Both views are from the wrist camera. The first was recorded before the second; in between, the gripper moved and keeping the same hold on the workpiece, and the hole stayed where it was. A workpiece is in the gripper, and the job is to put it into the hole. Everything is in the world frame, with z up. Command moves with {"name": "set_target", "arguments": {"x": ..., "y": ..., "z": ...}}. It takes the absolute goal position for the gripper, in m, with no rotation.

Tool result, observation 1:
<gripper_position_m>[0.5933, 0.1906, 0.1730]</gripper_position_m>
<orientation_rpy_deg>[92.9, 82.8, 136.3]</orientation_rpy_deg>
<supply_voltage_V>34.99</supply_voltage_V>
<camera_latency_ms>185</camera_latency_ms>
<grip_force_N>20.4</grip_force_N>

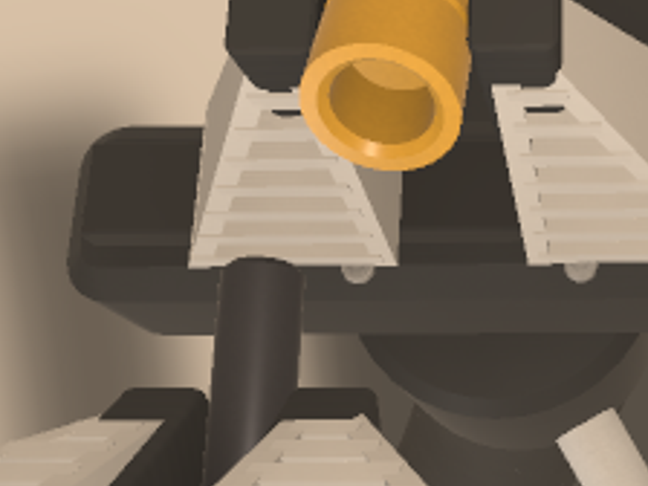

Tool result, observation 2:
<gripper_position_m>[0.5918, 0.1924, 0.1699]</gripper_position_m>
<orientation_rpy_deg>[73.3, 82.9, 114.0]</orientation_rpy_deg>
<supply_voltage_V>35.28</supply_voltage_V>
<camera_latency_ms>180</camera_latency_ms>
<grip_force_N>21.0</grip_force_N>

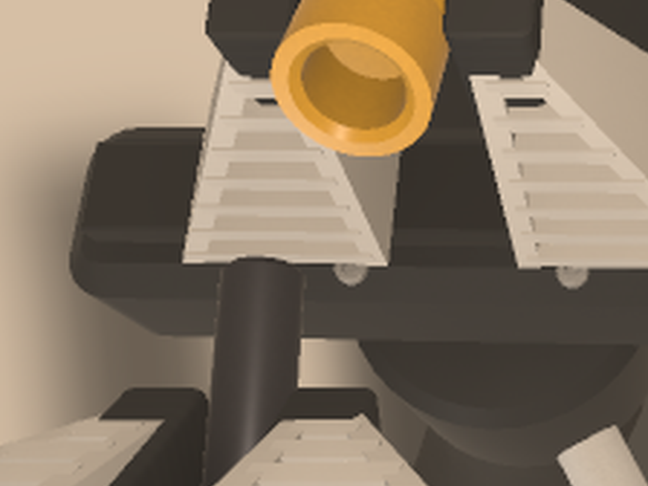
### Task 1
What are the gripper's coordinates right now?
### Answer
[0.5918, 0.1924, 0.1699]

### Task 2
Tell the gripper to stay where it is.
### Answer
{"name": "set_target", "arguments": {"x": 0.5918, "y": 0.1924, "z": 0.1699}}
